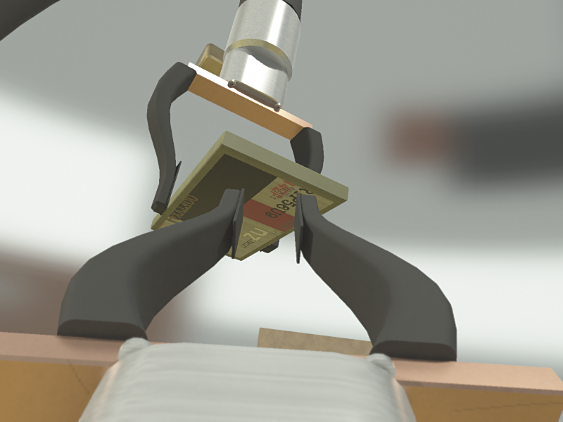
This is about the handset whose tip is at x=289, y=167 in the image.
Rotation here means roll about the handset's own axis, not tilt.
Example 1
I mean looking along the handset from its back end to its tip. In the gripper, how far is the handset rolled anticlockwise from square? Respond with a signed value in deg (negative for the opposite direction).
0
